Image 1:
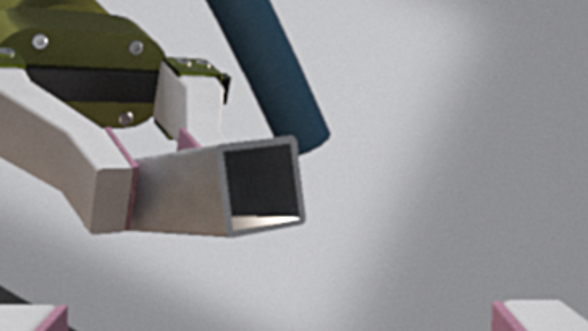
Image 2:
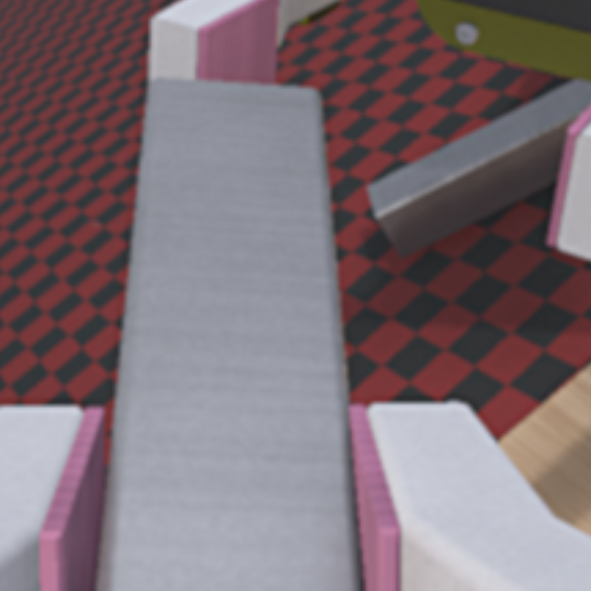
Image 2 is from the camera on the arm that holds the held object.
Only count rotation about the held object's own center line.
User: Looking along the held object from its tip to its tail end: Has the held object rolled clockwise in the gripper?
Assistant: no

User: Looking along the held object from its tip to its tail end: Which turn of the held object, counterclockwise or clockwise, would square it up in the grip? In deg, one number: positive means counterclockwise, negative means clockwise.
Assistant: -5

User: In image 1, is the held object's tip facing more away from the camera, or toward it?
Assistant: toward

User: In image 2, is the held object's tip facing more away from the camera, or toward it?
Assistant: away

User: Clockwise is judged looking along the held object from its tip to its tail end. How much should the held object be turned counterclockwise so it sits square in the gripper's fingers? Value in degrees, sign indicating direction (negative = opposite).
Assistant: -5
